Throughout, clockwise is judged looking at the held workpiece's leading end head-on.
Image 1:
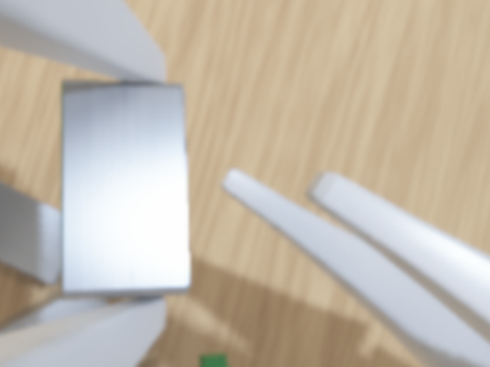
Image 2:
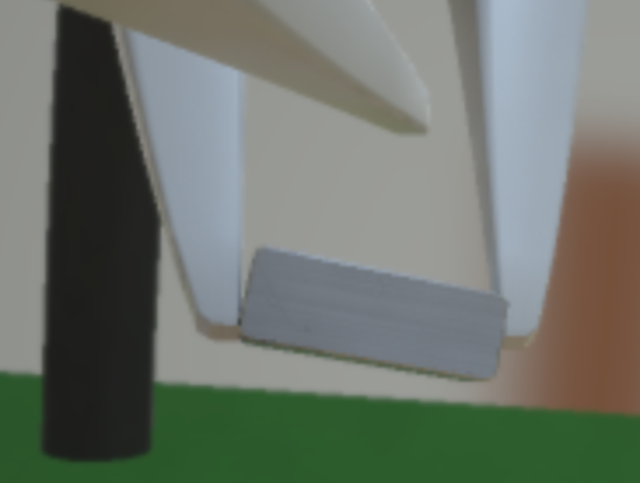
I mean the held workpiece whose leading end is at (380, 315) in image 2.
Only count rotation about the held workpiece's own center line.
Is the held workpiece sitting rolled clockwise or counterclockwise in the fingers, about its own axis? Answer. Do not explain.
Clockwise

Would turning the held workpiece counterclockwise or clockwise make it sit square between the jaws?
Counterclockwise

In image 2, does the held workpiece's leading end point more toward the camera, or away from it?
Toward
